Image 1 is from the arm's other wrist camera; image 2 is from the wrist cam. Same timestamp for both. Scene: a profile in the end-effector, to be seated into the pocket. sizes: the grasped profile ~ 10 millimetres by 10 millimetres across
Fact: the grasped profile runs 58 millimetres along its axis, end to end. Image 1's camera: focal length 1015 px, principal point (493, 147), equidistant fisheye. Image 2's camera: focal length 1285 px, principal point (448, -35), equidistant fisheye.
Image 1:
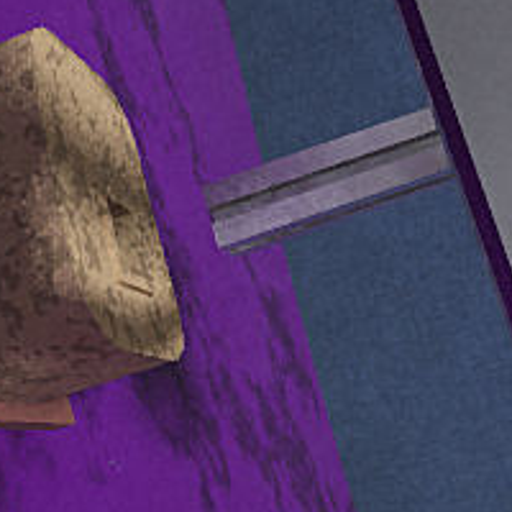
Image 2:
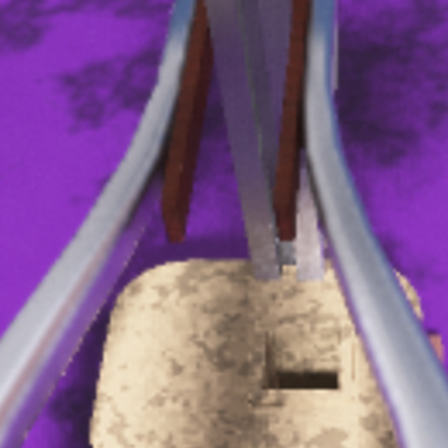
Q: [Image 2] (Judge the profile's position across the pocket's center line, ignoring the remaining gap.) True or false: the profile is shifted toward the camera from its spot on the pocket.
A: False
